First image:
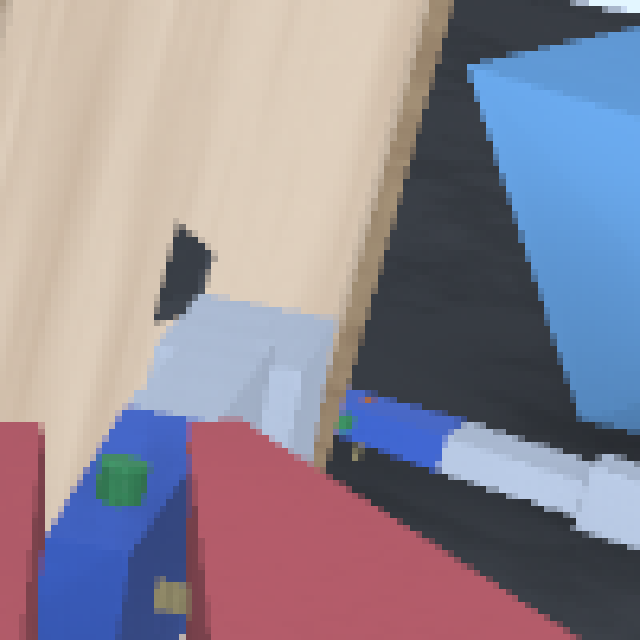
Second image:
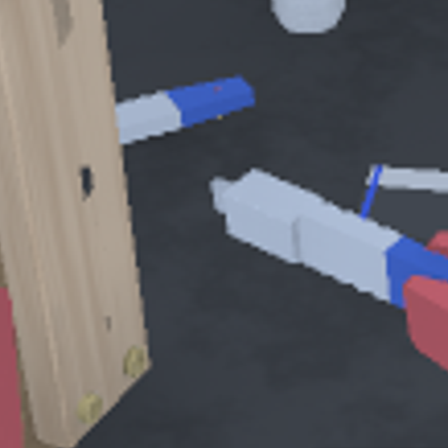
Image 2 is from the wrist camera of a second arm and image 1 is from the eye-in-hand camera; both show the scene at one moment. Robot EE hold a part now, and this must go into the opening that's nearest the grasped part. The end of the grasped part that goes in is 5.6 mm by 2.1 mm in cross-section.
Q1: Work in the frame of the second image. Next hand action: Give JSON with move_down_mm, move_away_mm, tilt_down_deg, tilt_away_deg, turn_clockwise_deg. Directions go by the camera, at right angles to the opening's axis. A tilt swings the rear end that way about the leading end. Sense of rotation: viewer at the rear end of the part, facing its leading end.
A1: {"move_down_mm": 3.7, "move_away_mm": -1.8, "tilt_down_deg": -7, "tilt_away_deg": 9, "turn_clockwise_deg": 5}
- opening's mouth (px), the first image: [185, 278]
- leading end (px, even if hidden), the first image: [269, 357]
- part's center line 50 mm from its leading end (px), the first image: [82, 623]
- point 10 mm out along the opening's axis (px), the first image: [189, 319]
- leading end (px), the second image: [217, 191]
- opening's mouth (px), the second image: [87, 180]
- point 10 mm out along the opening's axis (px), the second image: [141, 195]
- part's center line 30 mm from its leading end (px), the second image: [372, 258]
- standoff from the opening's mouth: 22 mm
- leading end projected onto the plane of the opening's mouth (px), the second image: [99, 158]
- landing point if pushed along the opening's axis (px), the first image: [252, 264]
